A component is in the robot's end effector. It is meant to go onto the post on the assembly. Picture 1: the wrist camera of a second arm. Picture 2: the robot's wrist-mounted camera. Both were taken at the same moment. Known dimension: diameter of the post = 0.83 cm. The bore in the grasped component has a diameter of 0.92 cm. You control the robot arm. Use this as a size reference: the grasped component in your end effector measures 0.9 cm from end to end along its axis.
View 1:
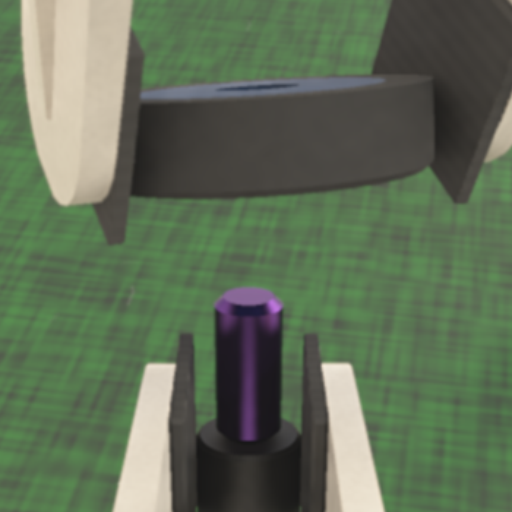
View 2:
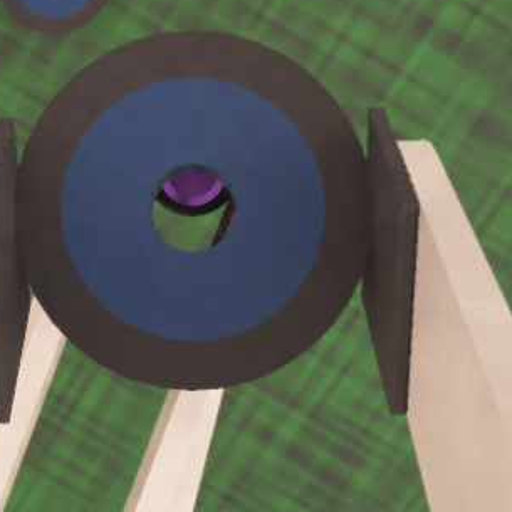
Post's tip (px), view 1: (248,295)
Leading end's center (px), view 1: (262,173)
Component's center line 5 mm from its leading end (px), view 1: (259,127)
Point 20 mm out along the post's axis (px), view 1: (248,128)
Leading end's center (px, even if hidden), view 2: (193,213)
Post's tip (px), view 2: (192,172)
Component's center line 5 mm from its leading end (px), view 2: (193,210)
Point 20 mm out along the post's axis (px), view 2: (192,179)
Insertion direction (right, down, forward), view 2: [0.02, 0.00, 1.00]
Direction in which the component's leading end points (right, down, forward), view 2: [0.04, 0.13, 0.99]
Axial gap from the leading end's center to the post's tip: 15.8 mm
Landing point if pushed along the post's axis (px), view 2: (193,204)
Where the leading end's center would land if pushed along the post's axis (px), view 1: (261,306)
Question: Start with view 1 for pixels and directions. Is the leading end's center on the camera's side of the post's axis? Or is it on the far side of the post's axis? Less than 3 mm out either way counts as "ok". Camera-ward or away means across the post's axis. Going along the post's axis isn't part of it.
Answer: Camera's side
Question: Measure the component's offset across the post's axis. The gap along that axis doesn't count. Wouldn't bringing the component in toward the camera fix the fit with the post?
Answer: No
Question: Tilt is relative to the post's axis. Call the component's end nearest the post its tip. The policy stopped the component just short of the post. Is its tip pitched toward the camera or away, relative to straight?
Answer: Its tip is pitched toward the camera.
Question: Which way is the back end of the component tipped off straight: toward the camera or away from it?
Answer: The back end is tipped away from the camera.
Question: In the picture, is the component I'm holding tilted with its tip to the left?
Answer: No
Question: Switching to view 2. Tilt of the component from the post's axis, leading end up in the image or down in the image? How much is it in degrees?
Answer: Down, 7°
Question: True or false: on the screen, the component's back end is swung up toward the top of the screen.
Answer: True
